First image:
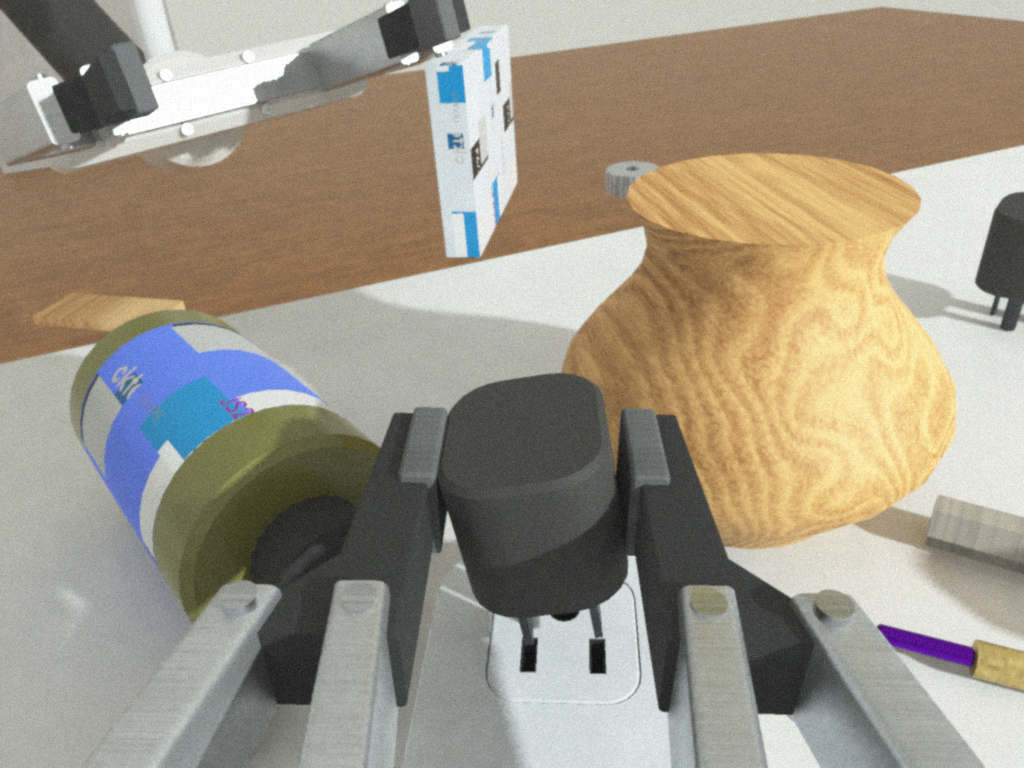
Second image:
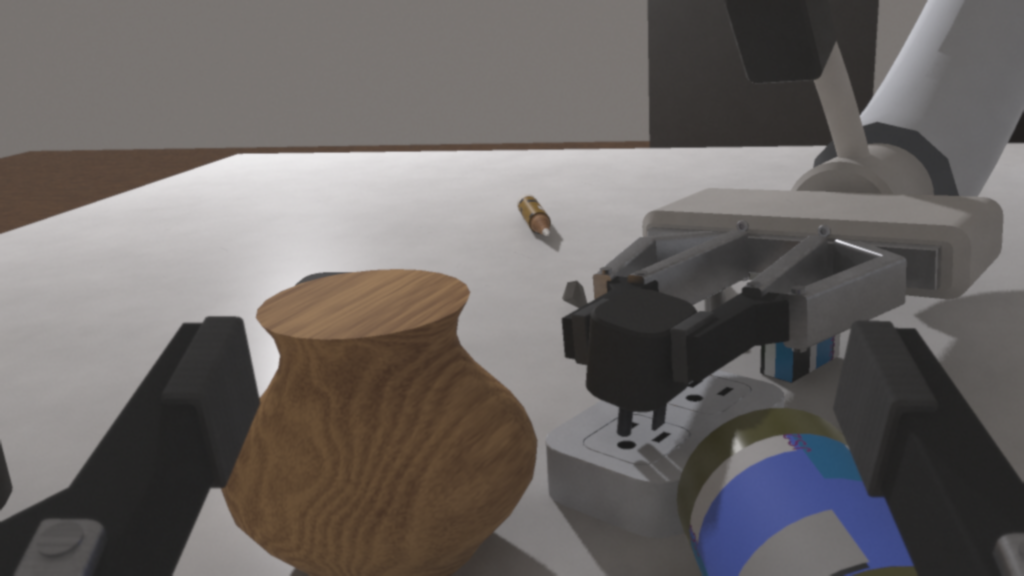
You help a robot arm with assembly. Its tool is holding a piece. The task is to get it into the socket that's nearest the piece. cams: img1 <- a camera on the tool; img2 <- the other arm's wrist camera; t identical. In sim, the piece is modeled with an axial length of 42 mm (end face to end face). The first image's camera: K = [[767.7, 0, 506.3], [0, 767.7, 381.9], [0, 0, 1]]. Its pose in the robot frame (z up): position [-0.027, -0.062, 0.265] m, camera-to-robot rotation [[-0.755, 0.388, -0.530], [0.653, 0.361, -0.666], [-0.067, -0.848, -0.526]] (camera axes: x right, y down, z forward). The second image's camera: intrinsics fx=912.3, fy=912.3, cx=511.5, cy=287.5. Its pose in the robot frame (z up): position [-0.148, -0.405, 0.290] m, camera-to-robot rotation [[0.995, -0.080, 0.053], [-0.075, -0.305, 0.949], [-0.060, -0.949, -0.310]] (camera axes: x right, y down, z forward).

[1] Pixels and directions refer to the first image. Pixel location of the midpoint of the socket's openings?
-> [563, 632]
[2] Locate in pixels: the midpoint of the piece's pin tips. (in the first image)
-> [563, 607]
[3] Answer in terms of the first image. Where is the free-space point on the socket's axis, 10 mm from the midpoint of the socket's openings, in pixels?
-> [561, 596]
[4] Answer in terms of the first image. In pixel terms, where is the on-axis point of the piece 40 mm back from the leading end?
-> [524, 437]
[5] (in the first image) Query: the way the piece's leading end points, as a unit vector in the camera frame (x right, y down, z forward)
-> [0.19, 0.84, 0.50]
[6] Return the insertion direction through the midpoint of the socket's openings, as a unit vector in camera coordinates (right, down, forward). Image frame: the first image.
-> [0.07, 0.85, 0.53]
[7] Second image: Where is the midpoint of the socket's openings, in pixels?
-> [636, 438]
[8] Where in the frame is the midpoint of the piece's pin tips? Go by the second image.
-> [633, 426]
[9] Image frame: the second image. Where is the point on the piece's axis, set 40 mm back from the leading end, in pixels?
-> [644, 316]
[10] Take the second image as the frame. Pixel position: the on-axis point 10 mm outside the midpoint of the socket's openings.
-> [636, 410]
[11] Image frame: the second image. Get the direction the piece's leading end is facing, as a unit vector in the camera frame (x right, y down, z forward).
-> [-0.03, 0.92, 0.40]
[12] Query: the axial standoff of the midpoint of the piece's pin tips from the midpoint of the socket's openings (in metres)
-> 0.0049 m
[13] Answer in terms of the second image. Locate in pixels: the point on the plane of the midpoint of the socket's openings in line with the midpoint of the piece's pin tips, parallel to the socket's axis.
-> [633, 440]
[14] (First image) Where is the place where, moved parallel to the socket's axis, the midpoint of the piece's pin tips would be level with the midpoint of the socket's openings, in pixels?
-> [563, 625]
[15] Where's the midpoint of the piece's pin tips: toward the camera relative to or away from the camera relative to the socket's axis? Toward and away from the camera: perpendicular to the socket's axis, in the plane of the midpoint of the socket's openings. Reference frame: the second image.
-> Toward
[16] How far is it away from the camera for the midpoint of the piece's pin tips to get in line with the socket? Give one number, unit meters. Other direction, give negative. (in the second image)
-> 0.0015
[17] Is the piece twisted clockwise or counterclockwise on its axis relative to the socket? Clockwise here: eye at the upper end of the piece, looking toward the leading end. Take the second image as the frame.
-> Counterclockwise
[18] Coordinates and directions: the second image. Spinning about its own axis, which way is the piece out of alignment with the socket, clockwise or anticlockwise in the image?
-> It's out anticlockwise.
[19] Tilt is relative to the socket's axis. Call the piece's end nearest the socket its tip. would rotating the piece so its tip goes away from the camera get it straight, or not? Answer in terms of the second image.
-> no
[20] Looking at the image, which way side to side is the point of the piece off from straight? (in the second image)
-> Left
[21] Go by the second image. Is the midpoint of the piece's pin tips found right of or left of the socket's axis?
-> Left
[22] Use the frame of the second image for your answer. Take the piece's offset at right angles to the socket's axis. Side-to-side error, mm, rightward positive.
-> -1.1 mm
